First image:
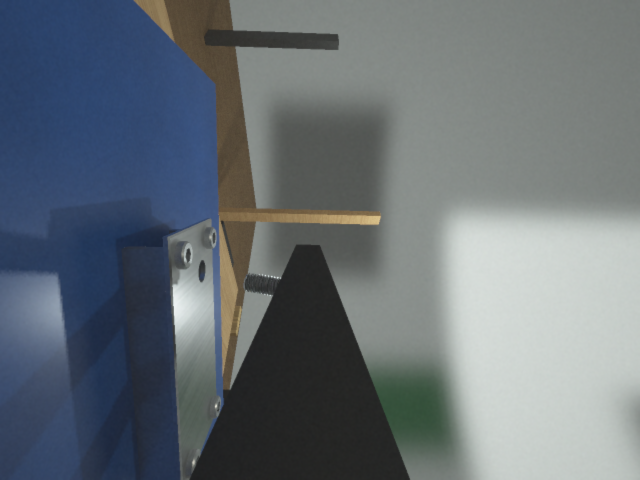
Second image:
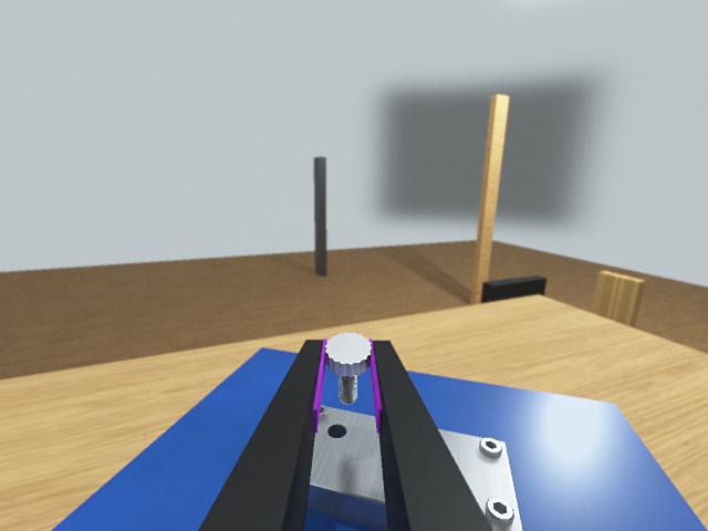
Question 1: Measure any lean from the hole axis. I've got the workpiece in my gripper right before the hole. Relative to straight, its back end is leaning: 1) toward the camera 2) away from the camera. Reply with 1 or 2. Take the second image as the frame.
1

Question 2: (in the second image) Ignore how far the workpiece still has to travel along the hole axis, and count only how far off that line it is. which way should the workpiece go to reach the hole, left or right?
left

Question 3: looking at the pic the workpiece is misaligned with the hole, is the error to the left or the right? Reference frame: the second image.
to the right

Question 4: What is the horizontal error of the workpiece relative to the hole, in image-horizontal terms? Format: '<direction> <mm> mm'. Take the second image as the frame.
right 4 mm
